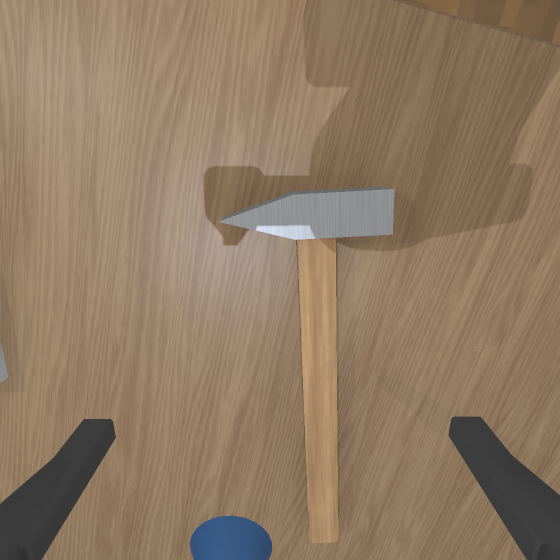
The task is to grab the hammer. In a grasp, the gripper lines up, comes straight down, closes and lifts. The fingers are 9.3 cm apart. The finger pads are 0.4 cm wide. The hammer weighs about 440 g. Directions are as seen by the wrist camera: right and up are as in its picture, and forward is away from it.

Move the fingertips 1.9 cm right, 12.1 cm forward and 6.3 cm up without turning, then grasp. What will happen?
It's held firmly, and lifts cleanly.

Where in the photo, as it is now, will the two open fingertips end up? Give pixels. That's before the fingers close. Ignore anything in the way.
[236, 244] and [388, 243]
